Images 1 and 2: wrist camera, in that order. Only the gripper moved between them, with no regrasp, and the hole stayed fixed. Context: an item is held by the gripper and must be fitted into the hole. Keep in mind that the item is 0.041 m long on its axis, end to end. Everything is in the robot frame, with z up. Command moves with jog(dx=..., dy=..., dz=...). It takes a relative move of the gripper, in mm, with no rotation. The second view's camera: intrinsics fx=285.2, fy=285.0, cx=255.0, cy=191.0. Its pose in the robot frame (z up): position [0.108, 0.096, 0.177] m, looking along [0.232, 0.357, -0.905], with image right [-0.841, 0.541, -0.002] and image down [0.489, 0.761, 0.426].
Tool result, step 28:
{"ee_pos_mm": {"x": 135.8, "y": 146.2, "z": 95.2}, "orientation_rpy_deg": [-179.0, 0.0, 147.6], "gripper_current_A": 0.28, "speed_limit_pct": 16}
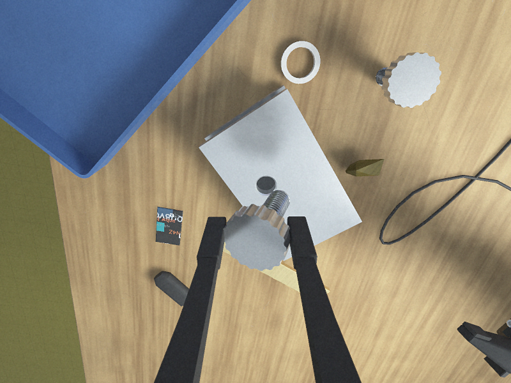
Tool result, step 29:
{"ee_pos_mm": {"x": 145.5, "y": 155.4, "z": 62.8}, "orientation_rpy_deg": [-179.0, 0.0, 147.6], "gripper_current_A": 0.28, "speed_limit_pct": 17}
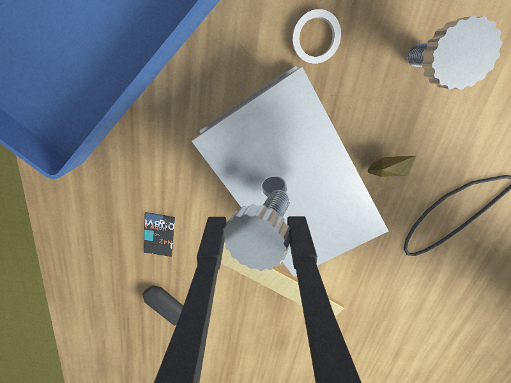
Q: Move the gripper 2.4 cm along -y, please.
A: jog(dx=0.0, dy=-24.0, dz=0.0)

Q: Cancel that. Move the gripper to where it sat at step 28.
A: jog(dx=-9.7, dy=-9.2, dz=32.4)
